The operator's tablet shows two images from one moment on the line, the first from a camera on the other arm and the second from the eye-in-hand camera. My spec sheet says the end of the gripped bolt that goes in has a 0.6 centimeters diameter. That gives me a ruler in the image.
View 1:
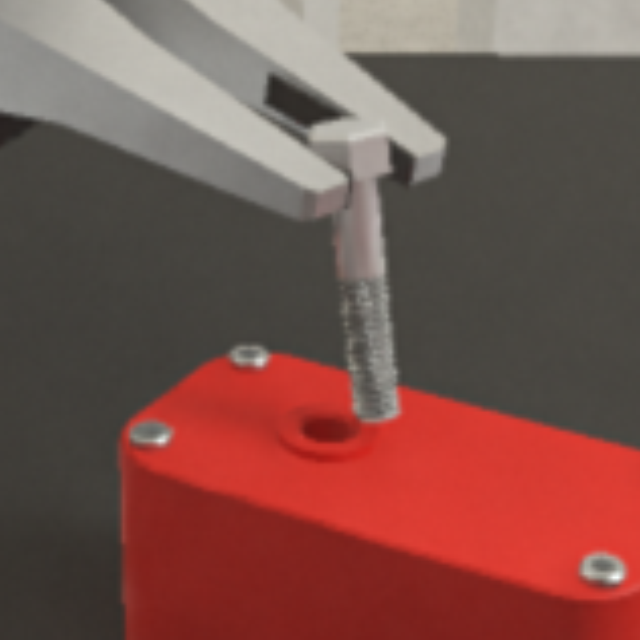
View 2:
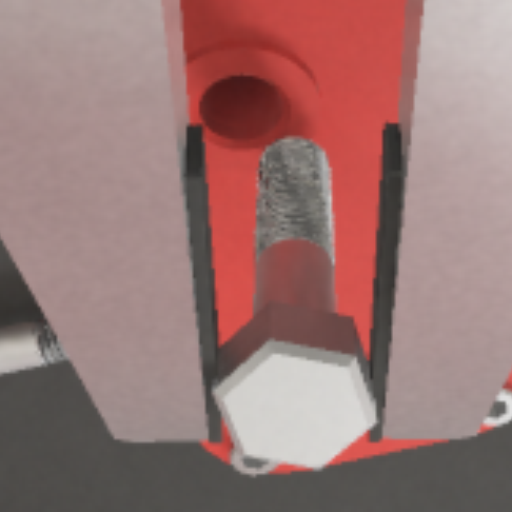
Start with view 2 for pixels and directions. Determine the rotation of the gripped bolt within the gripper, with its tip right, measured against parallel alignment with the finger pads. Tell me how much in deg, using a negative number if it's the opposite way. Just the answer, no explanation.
0

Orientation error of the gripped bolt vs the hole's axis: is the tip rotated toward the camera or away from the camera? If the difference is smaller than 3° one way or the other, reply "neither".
Away

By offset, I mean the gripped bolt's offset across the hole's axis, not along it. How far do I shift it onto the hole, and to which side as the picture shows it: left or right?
4.3 mm to the left

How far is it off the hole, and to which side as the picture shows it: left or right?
4.3 mm to the right

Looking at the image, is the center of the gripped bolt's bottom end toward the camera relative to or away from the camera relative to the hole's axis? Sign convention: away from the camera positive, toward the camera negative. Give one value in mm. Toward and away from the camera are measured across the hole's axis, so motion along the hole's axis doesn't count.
4.3

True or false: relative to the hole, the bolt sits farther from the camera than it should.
True

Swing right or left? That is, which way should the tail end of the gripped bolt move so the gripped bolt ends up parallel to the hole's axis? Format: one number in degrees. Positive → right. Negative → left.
1
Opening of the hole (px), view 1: [328, 427]
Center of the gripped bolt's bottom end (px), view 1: [376, 414]
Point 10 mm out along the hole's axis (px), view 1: [331, 358]
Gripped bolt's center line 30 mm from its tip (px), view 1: [353, 189]
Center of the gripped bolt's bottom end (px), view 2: [293, 166]
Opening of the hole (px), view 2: [241, 112]
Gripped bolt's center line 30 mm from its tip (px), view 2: [295, 347]
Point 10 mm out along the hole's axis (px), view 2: [240, 180]
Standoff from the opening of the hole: 2.2 mm
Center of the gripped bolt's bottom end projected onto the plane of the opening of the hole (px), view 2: [293, 151]
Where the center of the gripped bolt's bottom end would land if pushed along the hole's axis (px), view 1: [375, 429]

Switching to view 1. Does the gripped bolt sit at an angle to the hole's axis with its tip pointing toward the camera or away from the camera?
Toward

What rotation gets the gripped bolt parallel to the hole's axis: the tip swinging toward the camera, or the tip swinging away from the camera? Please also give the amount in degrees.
Away, 7°
